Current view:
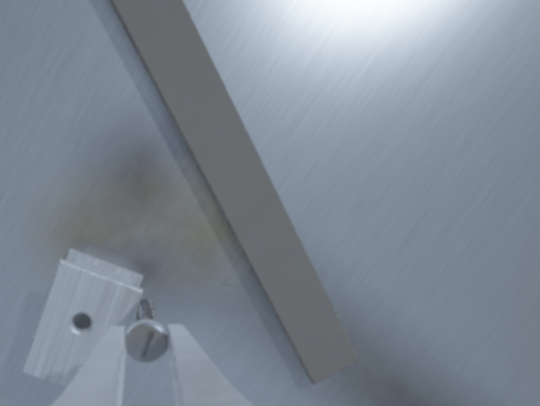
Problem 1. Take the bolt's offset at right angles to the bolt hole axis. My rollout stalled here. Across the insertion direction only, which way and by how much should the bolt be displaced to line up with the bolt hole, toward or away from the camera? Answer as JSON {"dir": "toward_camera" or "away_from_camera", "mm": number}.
{"dir": "away_from_camera", "mm": 10.4}
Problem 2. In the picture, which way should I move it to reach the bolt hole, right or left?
left
